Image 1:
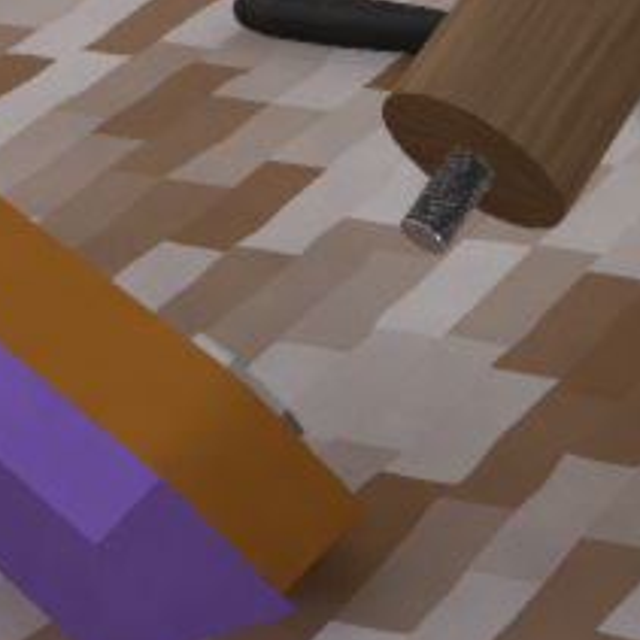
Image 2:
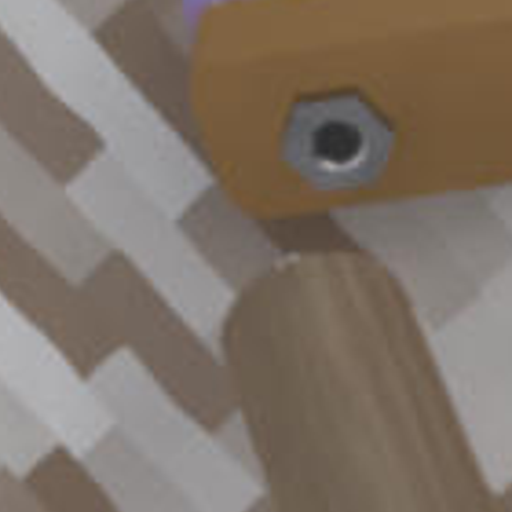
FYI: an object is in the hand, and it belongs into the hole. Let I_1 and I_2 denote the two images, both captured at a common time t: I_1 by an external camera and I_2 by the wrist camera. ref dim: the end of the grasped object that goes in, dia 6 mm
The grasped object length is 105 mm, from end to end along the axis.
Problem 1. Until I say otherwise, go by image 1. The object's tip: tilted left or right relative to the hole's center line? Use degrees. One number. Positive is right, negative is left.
+9
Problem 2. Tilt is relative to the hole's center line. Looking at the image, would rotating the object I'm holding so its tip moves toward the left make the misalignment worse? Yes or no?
No
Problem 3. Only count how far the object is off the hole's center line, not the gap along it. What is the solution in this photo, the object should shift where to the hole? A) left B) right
A
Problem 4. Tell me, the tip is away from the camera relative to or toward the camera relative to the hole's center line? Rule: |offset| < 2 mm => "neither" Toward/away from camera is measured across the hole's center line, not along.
Toward
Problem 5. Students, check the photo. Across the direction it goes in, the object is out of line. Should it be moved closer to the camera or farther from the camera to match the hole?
Farther
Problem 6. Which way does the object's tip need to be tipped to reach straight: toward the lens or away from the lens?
Away from the lens, by 13°.
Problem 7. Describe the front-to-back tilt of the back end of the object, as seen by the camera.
Leaning away from the camera
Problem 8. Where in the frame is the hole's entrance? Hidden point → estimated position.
[253, 381]
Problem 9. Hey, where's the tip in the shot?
[421, 238]
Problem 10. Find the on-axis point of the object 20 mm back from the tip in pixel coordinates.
[516, 99]
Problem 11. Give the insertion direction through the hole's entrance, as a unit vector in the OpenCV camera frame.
[-0.66, 0.72, -0.20]
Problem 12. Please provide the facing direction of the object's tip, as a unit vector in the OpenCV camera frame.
[-0.47, 0.79, -0.38]
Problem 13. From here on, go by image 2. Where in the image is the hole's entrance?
[337, 146]
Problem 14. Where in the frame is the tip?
[294, 273]
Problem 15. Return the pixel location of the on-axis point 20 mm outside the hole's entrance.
[338, 252]
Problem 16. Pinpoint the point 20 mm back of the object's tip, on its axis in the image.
[338, 386]
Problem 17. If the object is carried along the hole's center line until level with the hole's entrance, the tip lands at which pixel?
[296, 145]
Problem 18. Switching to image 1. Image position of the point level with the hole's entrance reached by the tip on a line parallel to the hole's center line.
[271, 394]
